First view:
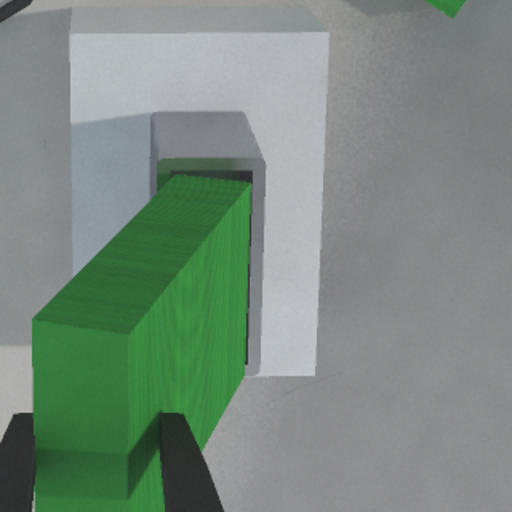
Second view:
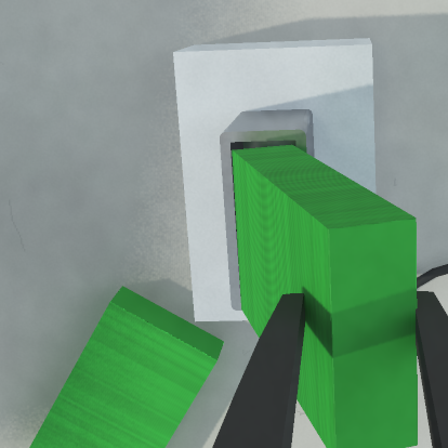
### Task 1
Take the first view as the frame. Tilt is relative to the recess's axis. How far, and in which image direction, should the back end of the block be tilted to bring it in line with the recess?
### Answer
19° to the right
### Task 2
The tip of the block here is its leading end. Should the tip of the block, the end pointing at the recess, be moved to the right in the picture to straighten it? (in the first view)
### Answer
No
